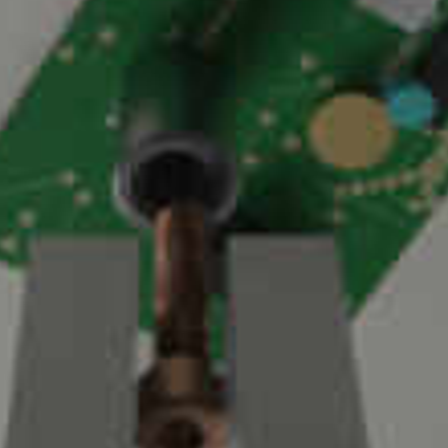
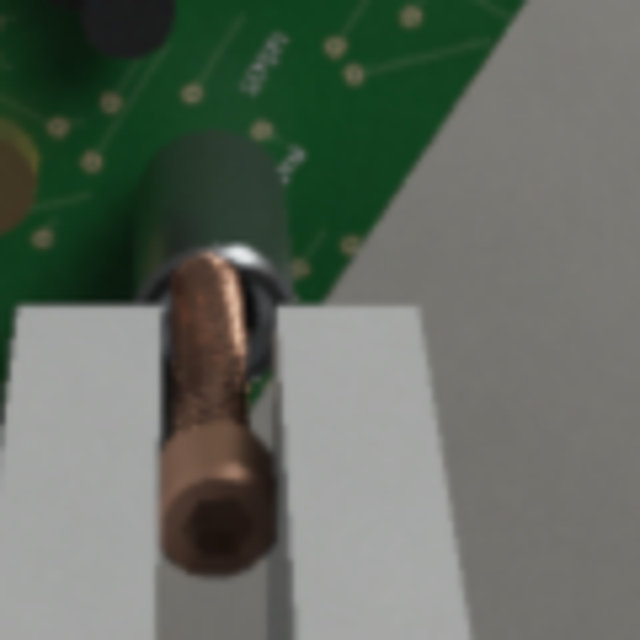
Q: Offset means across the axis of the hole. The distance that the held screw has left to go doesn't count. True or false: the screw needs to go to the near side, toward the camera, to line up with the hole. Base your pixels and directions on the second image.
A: False

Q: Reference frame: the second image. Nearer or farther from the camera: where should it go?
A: farther

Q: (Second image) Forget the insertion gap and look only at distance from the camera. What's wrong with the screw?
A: Too close to the camera.

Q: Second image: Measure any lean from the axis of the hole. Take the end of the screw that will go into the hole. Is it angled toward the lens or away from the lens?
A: Away from the lens
